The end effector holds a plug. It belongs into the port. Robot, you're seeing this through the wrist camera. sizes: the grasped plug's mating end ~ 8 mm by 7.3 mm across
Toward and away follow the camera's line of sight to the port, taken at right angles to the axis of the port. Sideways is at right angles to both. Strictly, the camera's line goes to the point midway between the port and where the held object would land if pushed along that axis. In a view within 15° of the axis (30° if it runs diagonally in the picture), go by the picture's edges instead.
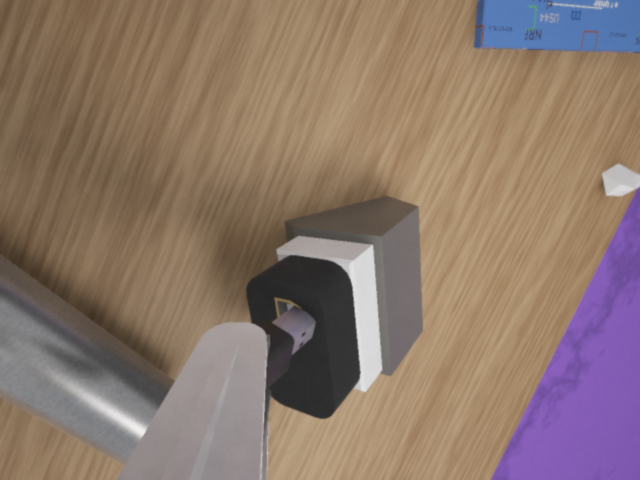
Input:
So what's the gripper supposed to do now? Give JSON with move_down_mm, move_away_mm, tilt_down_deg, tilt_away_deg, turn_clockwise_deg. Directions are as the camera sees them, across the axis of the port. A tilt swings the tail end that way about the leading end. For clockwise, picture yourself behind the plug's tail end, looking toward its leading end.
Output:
{"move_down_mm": -4.0, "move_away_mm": 4.6, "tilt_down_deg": 2, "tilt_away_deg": 1, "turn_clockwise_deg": -19}
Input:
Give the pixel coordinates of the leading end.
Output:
[303, 322]
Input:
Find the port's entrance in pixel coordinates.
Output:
[289, 315]
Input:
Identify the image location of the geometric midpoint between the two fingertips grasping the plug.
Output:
[241, 364]
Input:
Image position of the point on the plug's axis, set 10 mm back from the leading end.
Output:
[281, 340]
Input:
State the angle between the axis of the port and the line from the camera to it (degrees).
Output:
48
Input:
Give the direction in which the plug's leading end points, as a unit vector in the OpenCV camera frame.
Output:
[0.54, -0.32, 0.78]
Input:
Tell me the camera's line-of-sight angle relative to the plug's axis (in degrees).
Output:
46
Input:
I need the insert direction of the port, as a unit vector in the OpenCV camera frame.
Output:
[0.53, -0.35, 0.77]
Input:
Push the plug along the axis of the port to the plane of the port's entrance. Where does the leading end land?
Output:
[307, 319]
